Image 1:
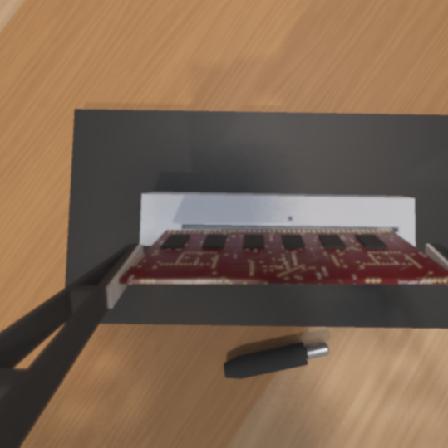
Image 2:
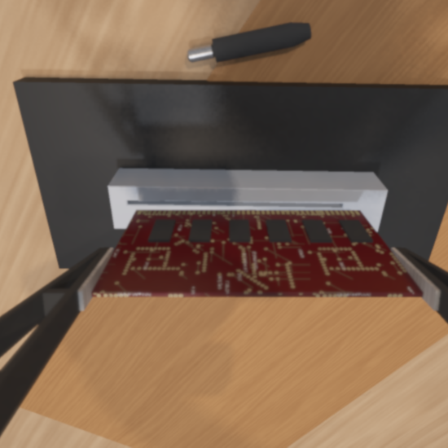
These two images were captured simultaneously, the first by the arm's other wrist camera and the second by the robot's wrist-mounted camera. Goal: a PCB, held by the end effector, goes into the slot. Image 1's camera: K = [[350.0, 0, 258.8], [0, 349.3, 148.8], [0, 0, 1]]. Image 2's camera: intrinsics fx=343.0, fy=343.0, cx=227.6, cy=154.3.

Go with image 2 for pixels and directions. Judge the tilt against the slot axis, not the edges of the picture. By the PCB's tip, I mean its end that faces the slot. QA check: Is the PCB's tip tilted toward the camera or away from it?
The tip is tilted 6.3° away from the camera.
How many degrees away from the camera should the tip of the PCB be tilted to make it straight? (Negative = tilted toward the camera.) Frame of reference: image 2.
-6.3°
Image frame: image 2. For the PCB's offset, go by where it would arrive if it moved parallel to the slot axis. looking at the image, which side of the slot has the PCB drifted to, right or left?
right
